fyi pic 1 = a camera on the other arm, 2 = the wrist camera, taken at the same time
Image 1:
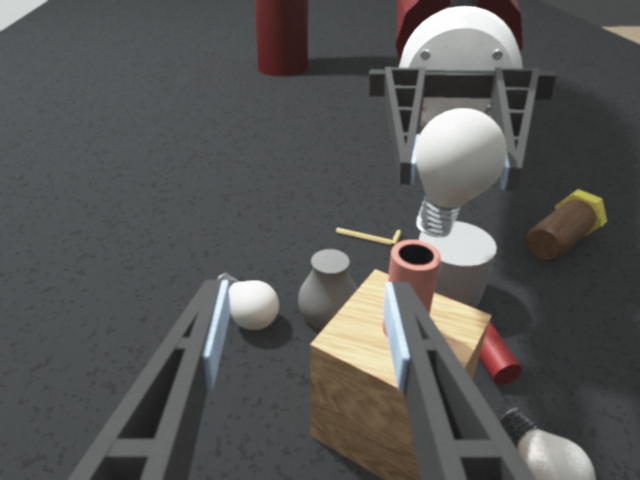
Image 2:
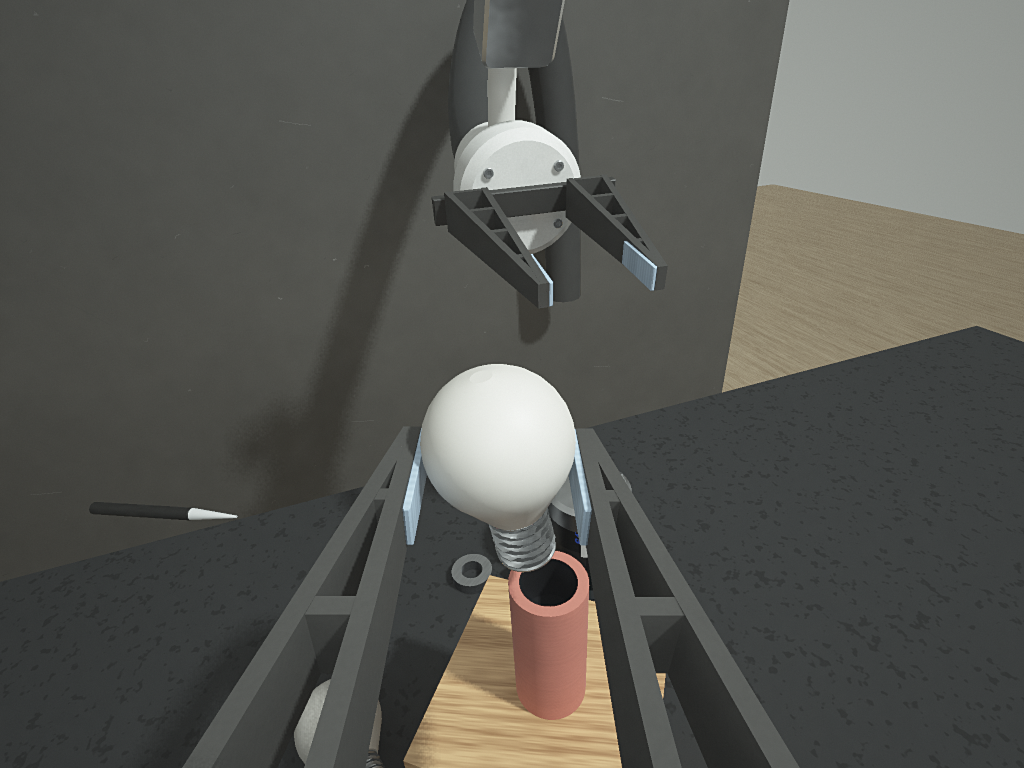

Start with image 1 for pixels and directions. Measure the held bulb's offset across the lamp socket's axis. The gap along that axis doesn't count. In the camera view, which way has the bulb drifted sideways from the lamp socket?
To the right
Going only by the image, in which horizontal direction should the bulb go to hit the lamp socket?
Leftward
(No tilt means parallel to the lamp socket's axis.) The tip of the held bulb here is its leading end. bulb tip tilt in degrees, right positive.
-8
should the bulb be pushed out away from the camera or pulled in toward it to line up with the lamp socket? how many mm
pulled in toward the camera, 2 mm
